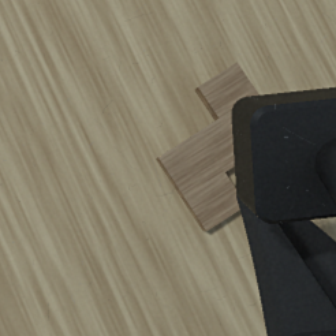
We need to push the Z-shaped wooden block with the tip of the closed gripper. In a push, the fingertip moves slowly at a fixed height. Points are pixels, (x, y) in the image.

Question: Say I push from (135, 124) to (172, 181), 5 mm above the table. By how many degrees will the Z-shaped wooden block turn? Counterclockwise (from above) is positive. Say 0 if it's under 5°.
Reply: 28
